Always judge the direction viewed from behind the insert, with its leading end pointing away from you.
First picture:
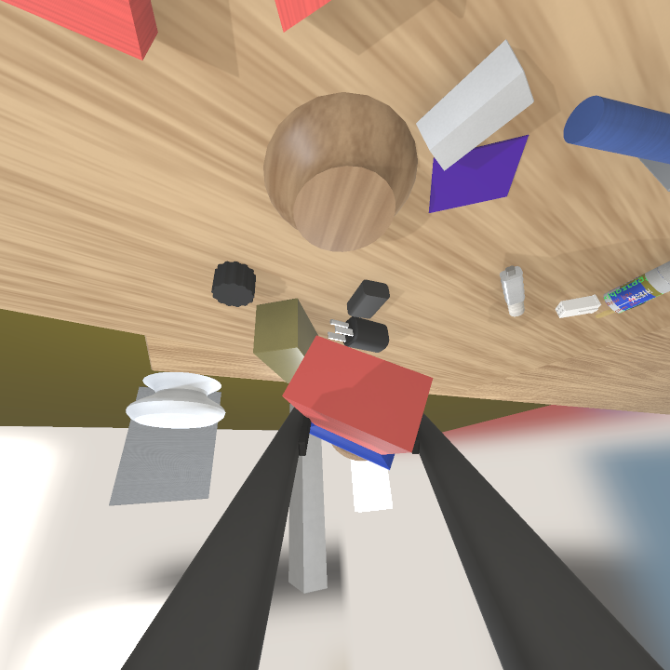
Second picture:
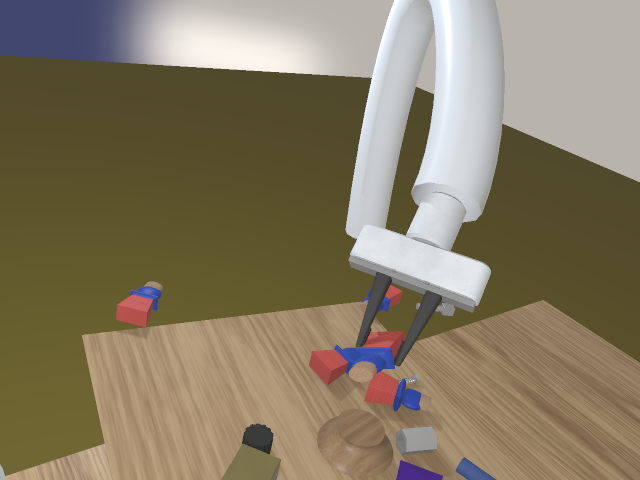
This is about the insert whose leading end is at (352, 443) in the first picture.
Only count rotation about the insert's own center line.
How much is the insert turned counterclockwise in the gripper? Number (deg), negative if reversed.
-25
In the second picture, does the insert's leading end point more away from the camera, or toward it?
toward
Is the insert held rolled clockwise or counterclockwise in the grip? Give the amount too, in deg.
clockwise, 25 deg
